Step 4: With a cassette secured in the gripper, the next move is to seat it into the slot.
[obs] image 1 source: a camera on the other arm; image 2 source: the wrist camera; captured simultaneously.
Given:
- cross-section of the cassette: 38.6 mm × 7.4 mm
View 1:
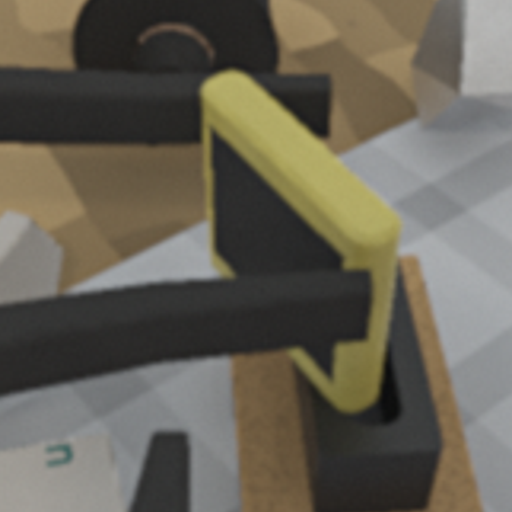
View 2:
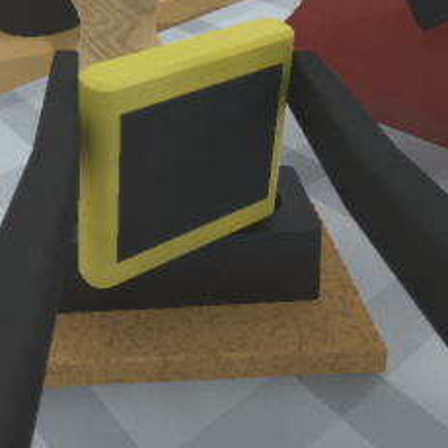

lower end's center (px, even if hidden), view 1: [289, 325]
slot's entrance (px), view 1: [359, 327]
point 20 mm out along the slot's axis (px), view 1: [370, 230]
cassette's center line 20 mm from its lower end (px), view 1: [293, 234]
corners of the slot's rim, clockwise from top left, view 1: [318, 245], [366, 243], [406, 424], [349, 427]
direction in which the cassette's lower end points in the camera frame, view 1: [0.04, 0.66, 0.75]
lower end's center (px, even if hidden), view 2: [181, 239]
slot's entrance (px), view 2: [172, 203]
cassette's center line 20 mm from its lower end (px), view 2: [187, 139]
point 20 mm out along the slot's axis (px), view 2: [168, 109]
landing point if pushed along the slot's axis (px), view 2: [181, 245]
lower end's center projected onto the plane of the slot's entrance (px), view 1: [289, 331]

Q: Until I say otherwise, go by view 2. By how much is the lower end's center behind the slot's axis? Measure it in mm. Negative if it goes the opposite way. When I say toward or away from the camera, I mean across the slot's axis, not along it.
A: -11

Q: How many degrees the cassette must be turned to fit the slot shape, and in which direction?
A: 30° clockwise

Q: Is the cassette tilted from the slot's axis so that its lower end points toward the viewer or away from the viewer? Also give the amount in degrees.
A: 1° away

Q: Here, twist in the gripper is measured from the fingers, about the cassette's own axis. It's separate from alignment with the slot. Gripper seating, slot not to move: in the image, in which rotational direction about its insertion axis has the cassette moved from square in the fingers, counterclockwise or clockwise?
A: Counterclockwise

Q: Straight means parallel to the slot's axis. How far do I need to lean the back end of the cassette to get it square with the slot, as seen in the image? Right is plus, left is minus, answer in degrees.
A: -5°

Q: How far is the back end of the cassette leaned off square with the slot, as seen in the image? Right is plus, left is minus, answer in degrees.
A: 5°

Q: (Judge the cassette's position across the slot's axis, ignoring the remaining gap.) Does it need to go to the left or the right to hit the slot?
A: left
